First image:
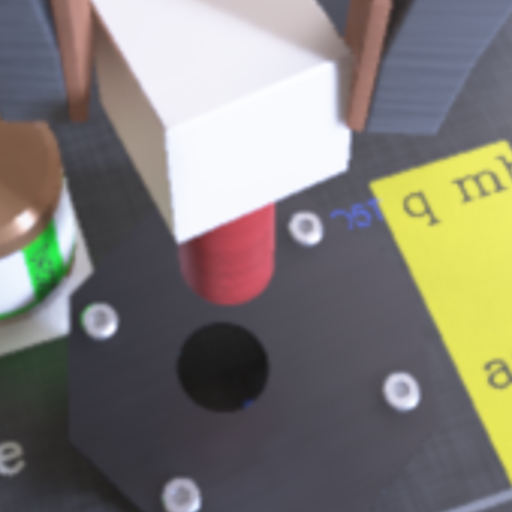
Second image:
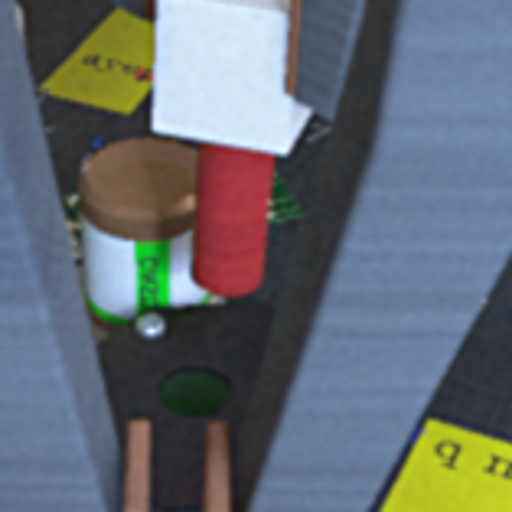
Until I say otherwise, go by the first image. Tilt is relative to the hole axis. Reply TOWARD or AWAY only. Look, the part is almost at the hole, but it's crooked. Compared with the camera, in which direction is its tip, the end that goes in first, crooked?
TOWARD
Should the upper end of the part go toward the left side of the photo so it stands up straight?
No
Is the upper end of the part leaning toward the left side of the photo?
Yes
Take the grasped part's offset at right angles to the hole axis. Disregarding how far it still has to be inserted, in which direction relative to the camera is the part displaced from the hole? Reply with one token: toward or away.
away
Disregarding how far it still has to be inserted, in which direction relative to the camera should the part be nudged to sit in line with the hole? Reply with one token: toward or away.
toward
